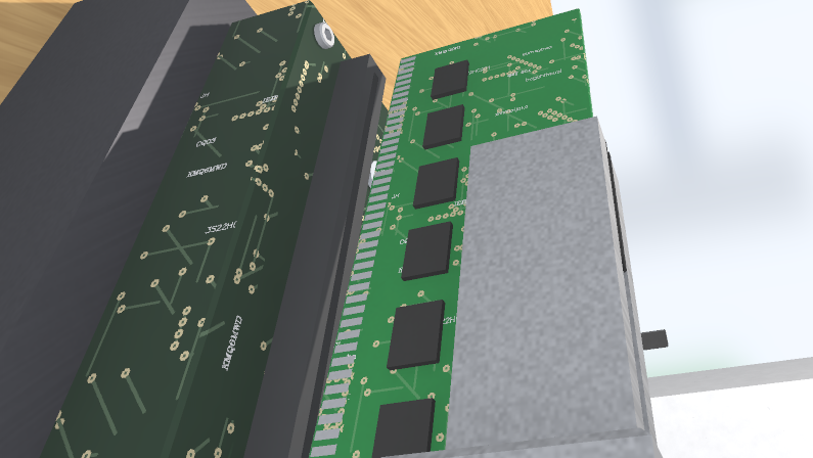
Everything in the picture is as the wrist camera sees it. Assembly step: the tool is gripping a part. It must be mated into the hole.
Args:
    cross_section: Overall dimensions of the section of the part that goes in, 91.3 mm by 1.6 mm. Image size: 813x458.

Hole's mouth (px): (341, 261)
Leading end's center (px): (364, 222)
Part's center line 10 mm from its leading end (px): (417, 211)
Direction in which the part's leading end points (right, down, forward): [-0.95, 0.22, 0.23]
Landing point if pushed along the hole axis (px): (345, 226)
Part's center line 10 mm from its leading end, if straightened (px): (418, 212)

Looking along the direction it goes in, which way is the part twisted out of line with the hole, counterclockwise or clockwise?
It's twisted 5° clockwise out of line.

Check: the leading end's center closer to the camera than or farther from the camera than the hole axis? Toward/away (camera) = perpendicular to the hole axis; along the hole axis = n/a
Farther

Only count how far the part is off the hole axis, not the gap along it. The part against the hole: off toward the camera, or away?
away

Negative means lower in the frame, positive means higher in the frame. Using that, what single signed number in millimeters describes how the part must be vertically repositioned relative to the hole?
-5.8 mm

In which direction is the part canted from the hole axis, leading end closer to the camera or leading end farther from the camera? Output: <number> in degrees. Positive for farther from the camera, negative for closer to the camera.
1
